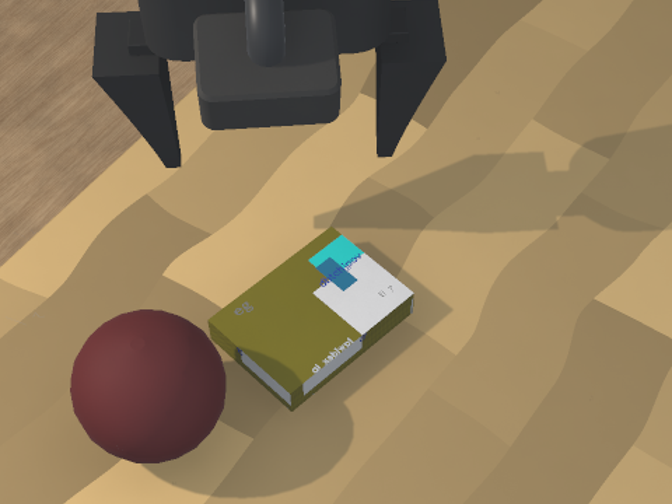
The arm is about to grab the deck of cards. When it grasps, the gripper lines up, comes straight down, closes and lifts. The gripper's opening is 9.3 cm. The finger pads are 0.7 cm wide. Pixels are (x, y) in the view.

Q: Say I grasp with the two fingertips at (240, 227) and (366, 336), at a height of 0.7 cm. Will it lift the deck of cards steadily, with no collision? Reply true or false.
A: false
